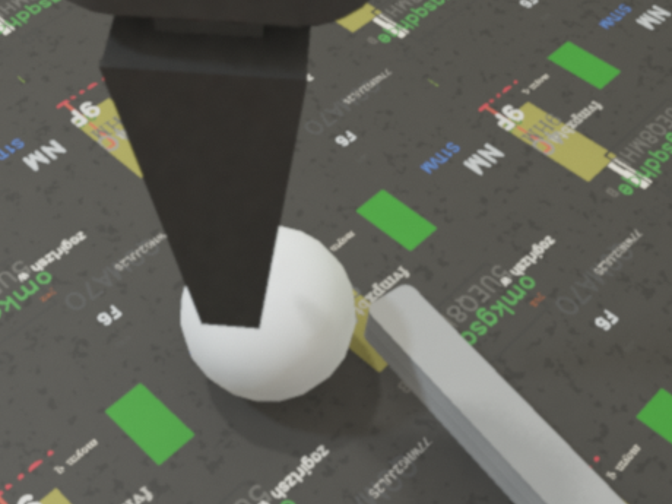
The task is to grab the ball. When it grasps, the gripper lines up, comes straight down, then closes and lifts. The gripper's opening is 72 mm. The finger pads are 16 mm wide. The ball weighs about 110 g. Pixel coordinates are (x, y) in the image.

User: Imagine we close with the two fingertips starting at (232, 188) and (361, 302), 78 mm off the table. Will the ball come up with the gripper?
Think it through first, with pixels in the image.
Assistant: Way in: clear.
Between the pads: nothing. They close 6 mm short of it.
Answer: No.
